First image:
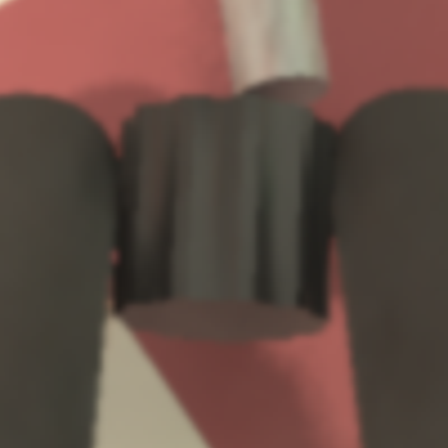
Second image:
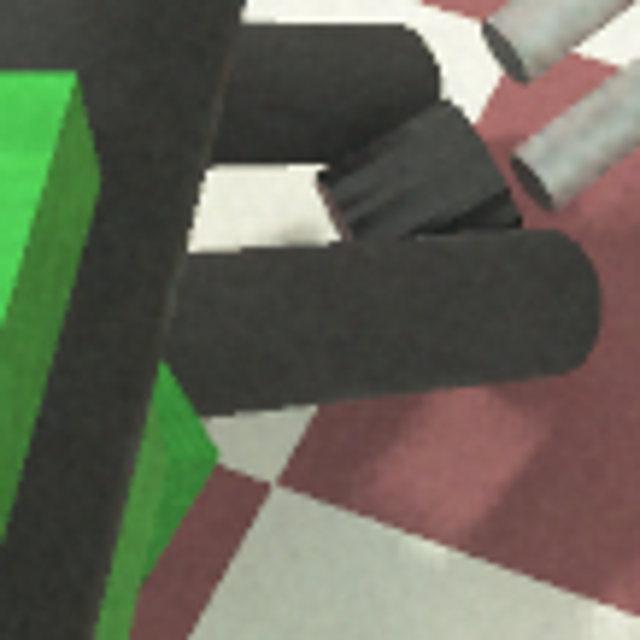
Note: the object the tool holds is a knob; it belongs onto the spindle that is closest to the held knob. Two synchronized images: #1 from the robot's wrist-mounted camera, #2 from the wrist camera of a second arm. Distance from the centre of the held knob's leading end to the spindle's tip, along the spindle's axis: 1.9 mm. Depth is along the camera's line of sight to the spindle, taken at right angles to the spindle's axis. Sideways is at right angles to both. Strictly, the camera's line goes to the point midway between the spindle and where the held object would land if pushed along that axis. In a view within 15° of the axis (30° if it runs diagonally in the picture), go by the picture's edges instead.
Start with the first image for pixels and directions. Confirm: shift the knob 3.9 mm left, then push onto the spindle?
Not yet. That move goes the wrong way. Swing the knob's tail end 10° right, pivoting on its leading end. Shift the knob 3.9 mm right. Then push it straight on.
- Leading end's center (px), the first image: (228, 128)
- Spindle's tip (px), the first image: (282, 94)
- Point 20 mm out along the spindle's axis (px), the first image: (327, 385)
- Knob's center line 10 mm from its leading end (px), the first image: (222, 275)
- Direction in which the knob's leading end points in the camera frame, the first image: [0.04, -0.98, 0.20]
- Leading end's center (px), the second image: (487, 170)
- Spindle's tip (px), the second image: (531, 183)
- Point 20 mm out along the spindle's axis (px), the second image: (344, 329)
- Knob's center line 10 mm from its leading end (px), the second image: (385, 229)
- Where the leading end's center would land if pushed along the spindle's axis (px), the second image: (504, 157)
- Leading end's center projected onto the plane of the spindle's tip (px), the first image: (224, 102)
